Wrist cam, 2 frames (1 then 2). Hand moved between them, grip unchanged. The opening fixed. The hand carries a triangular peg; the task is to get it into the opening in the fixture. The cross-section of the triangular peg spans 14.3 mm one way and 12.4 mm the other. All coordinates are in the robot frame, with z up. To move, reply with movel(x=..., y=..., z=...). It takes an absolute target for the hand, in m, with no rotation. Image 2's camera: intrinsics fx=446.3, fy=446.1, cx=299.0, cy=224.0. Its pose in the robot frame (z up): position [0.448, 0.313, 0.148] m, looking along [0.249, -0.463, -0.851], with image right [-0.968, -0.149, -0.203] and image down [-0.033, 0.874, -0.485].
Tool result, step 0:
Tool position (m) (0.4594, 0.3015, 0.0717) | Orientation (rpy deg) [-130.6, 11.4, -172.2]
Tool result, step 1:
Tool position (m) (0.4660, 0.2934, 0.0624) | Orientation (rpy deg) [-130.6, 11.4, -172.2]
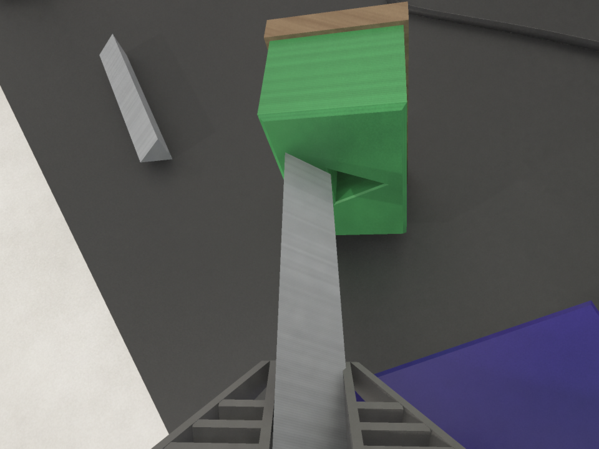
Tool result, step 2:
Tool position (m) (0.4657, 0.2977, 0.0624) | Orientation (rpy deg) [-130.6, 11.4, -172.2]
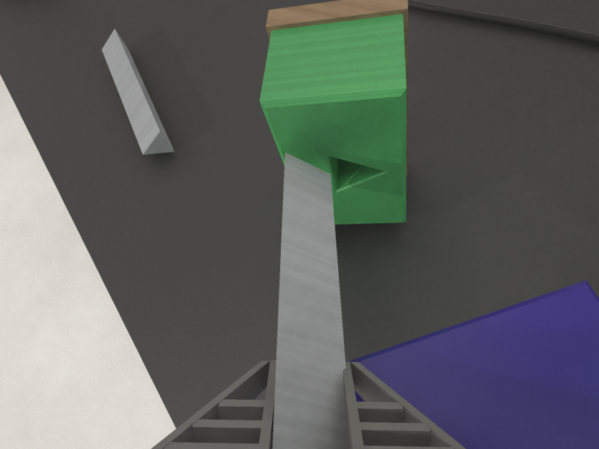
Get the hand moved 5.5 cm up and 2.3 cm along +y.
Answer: movel(x=0.4657, y=0.3207, z=0.1174)
